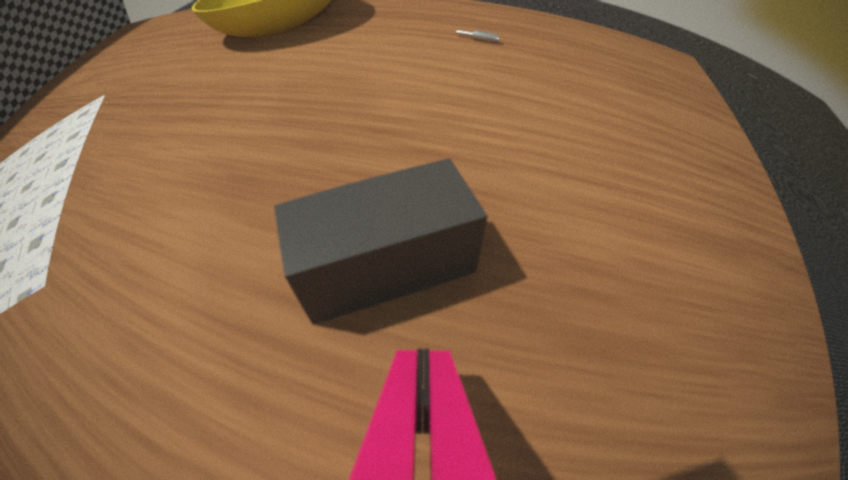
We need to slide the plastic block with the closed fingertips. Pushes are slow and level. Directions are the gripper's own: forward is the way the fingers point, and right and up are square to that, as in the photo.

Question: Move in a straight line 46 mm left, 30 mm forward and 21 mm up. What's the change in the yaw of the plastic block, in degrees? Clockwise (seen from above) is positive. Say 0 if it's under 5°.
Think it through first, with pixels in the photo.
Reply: The push goes from [423, 362] to [310, 272].
In the photo, it goes mostly left.
The center of mass is at [380, 241].
The push's line passes below the center of mass.
Pushing left, below the center of mass, turns it clockwise.
Answer: 22
